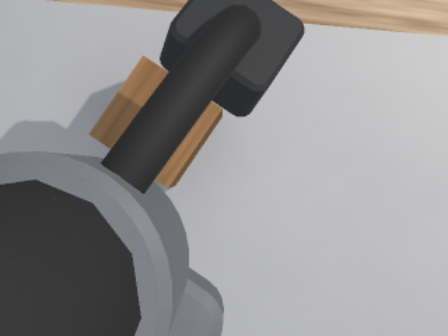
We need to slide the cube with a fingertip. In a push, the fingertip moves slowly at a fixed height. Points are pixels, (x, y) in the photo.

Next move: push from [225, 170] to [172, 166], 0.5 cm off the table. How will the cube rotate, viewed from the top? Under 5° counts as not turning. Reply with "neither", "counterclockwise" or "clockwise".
clockwise
